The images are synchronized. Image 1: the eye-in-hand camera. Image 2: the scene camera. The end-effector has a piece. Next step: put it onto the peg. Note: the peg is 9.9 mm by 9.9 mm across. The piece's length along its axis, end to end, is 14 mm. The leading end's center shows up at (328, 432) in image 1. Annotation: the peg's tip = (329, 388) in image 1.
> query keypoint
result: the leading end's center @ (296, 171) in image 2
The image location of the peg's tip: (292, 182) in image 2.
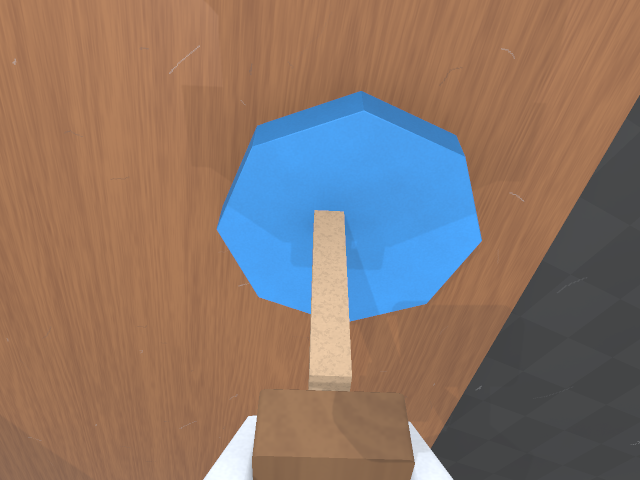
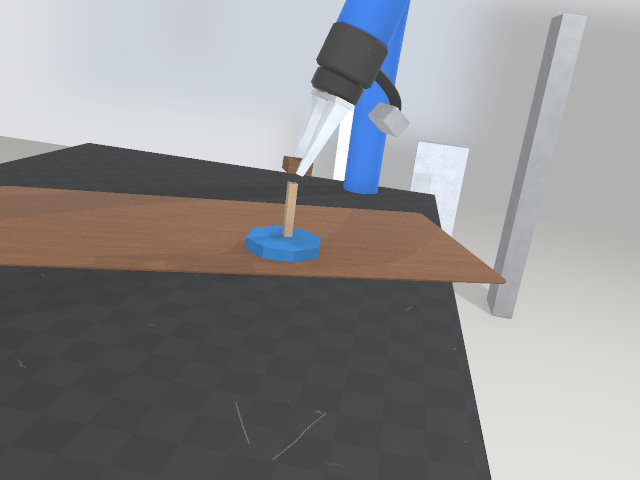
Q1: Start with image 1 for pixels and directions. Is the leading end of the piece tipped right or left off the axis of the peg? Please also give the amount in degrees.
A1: left, 1°
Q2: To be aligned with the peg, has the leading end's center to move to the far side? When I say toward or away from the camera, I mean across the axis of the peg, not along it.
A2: yes
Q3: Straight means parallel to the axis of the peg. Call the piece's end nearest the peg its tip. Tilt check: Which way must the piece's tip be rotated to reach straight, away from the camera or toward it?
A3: The tip must be rotated 3° toward the camera.
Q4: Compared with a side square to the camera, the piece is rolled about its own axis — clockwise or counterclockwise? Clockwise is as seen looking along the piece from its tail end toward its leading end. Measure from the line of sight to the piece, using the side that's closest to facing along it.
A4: clockwise
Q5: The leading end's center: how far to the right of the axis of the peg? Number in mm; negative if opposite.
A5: -0.3
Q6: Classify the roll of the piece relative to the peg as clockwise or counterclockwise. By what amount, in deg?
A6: 0°
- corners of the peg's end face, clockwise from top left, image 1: (309, 375), (352, 376), (348, 400), (308, 399)
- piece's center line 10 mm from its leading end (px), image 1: (329, 477)
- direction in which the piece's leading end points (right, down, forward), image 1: [0.00, -0.59, 0.81]
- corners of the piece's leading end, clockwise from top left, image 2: (281, 167), (304, 170), (311, 176), (287, 173)
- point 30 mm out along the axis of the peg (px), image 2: (295, 157)
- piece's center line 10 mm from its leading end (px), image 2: (297, 163)
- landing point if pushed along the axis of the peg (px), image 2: (295, 182)
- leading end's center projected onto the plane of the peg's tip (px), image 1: (328, 380)
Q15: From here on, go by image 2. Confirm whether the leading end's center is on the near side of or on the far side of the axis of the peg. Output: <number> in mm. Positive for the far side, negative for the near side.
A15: 1.4
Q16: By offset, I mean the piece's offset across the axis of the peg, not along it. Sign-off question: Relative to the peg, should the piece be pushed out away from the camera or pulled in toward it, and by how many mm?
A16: In toward the camera, 1.4 mm
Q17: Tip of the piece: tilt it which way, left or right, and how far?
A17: 3° to the right
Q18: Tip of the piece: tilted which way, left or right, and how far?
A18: 3° to the left
